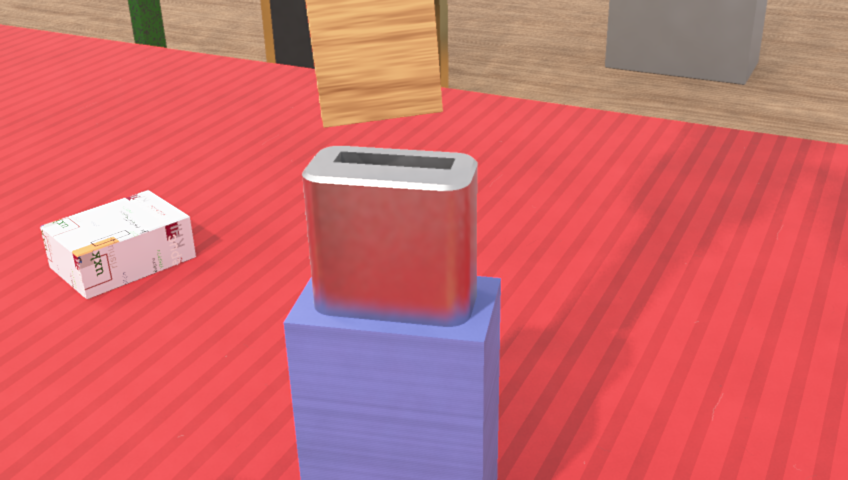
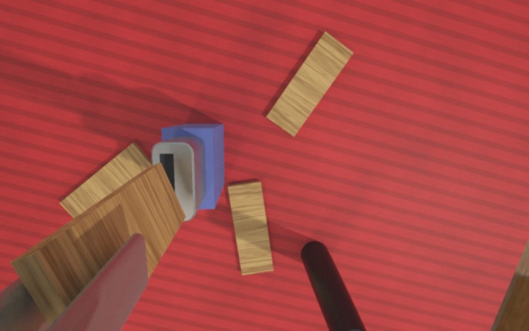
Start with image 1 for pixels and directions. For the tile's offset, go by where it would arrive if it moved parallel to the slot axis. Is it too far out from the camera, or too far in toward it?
Too far in toward the camera, 3.4 mm.

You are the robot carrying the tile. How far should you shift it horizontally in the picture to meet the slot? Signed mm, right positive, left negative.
+2.8 mm

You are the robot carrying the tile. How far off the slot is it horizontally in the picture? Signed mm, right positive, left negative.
-2.8 mm

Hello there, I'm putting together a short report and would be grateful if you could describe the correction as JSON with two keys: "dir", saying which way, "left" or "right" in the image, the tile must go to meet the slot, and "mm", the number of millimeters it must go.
{"dir": "right", "mm": 2.8}

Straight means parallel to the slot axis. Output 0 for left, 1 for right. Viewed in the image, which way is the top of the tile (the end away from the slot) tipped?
0

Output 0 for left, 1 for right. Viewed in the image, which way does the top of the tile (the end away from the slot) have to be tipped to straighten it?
1

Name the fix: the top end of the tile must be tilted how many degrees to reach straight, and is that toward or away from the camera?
3 degrees toward the camera

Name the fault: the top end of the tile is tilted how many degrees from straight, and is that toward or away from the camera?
3 degrees away from the camera
